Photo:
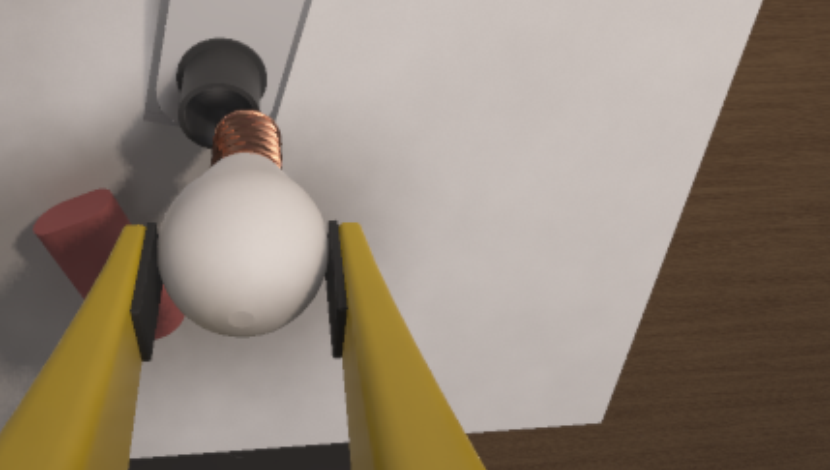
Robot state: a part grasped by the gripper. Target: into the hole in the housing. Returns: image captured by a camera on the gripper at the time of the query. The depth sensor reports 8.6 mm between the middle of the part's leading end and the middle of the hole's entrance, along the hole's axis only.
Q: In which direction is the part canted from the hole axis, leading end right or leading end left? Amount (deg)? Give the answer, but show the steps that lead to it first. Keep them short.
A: Leading end at (247, 135)
50 mm back along its center line: (242, 298)
If it were straight, that would be at (246, 296)
The difference has a component of 4.1 px left
At about 5.31 px/mm, that's 4.1 / 5.31 = 0.8 mm
Its back end leans asin(0.8 / 50) = 1° that way, so its leading end points right
So: 1 degree right
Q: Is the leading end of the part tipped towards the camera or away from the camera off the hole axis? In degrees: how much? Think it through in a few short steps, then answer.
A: Leading end at (247, 135)
50 mm back along its center line: (242, 298)
If it were straight, that would be at (246, 296)
The difference has a component of 2.5 px away from the camera
At about 3.39 px/mm, that's 2.5 / 3.39 = 0.7 mm
Its back end leans asin(0.7 / 50) = 1° that way, so its leading end points towards the camera
So: 1 degree towards
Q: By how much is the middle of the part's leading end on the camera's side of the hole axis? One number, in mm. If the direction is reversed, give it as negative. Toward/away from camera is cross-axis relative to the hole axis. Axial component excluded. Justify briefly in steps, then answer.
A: Leading end at (247, 135), hole at (219, 118)
Gap along the axis ≈ 8.6 mm
Pushed straight in, it lands at (247, 115)
Its miss has a component of 3.7 px towards the camera
Scale that way ≈ 3.16 px/mm
Offset = 3.7 / 3.16 = 1.2 mm
So: 1.2
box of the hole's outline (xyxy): [183, 88, 254, 145]
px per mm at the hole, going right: 3.9
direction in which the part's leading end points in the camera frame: [-0.03, -0.65, 0.76]
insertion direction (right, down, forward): [-0.05, -0.64, 0.77]
